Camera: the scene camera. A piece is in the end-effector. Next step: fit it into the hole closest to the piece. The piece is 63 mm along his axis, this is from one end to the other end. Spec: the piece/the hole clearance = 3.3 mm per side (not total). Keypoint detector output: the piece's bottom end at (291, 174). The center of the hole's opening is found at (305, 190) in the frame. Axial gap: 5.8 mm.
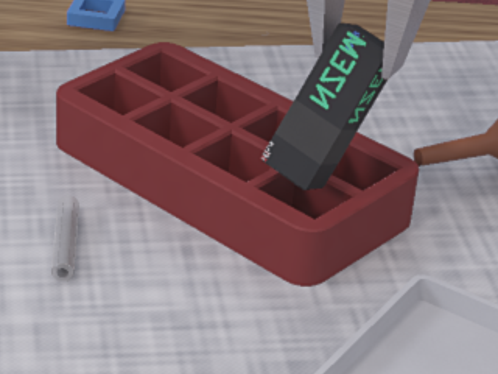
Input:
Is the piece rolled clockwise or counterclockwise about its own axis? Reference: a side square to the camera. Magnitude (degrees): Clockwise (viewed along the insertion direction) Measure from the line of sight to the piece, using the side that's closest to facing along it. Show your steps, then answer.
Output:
Across its bottom, its midline runs from (270, 160) to (312, 189)
Square to the camera, that would run from (268, 161) to (314, 188)
So it's rolled about 20° clockwise
Final answer: 20 degrees clockwise
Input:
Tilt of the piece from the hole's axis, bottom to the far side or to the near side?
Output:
Near side
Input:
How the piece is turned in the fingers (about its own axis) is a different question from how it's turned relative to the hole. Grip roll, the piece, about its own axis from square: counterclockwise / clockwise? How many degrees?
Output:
1 degree clockwise
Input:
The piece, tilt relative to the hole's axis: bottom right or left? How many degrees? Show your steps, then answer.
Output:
Bottom at (291, 174)
50 mm back along its center line: (354, 66)
If it were straight, that would be at (303, 64)
The difference has a component of 52.0 px right
At about 2.63 px/mm, that's 52.0 / 2.63 = 19.8 mm
Its top leans asin(19.8 / 50) = 23° that way, so its bottom points left
Final answer: 23 degrees left
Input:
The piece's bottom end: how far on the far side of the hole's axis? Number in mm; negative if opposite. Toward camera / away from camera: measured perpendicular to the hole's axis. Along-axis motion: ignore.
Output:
1.4
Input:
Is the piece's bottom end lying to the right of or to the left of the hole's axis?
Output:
Left
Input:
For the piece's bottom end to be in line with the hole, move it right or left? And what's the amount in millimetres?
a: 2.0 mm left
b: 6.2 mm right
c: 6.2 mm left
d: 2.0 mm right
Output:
b
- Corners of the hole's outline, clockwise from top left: (257, 186), (296, 164), (353, 194), (314, 217)
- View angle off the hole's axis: 57 degrees
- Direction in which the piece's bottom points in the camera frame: [-0.45, 0.83, 0.33]
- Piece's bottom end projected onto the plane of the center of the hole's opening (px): (289, 187)
